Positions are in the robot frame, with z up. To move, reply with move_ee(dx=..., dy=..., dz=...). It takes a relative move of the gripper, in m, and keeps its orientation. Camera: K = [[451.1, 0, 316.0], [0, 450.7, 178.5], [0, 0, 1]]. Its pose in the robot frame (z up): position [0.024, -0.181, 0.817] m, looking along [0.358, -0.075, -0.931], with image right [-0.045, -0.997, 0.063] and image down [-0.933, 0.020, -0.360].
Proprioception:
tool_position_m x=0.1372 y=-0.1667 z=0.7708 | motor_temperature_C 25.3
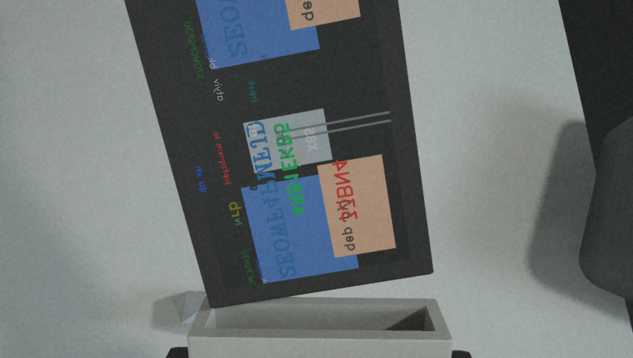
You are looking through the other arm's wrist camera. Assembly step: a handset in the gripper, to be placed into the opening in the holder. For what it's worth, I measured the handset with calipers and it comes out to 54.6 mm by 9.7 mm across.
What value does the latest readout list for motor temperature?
25.3 C
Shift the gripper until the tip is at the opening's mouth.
move_ee(dx=-0.0077, dy=0.0005, dz=-0.0025)
